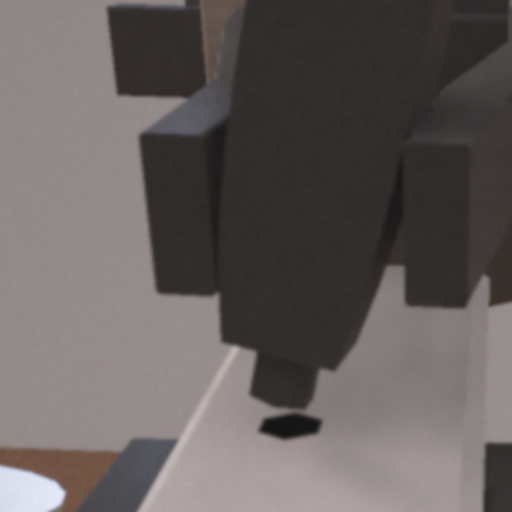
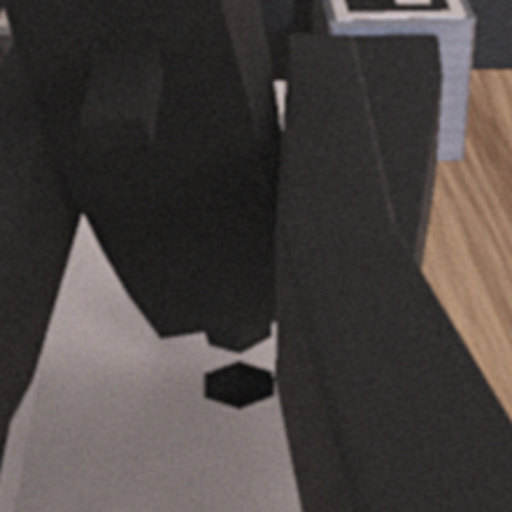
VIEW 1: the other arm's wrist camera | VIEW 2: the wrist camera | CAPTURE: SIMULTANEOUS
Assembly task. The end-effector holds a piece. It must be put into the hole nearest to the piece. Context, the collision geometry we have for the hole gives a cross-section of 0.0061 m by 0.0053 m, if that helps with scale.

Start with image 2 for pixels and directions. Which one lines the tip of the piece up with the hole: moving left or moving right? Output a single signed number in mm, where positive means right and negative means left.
-0.2

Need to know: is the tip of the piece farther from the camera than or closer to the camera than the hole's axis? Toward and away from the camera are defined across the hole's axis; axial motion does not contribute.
Farther

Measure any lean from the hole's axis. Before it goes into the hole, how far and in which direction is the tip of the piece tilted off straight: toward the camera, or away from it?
7° away from the camera

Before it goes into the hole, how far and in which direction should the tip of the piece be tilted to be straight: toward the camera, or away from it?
7° toward the camera

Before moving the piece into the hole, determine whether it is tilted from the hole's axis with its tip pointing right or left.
Right

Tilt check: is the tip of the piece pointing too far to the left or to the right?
right
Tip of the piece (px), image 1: (281, 399)
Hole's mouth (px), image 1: (290, 425)
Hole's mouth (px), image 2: (239, 384)
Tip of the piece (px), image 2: (241, 329)
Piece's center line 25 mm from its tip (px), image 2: (156, 53)
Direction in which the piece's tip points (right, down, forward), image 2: [0.17, 0.79, 0.59]
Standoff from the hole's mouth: 3.4 mm
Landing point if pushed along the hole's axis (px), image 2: (242, 366)
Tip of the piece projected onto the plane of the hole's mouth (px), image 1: (283, 436)

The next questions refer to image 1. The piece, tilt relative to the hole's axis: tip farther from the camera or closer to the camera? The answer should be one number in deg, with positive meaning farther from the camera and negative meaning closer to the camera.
-5

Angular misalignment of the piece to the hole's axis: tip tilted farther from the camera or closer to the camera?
Closer
